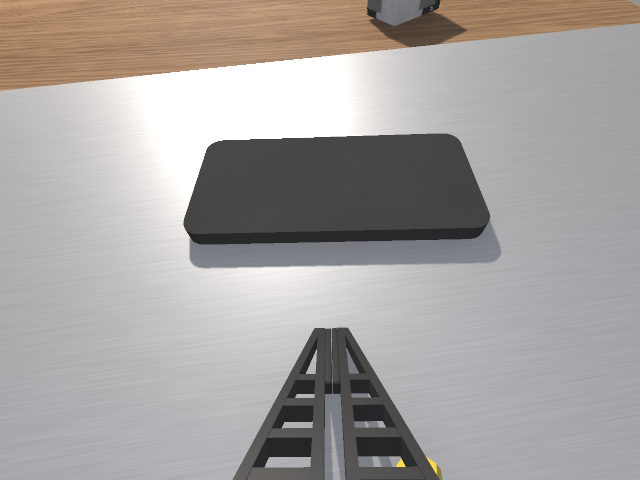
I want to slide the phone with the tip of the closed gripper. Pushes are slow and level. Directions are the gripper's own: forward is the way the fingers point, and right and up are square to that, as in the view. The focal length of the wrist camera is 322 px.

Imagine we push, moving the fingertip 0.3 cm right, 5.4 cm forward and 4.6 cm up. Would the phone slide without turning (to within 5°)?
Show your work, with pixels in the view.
The push goes from [331, 332] to [333, 197].
In the view, it goes mostly up.
The center of mass is at [333, 184].
The push's line passes through the center of mass.
Pushing up, through the center of mass, slides it with almost no turn.
Answer: Yes
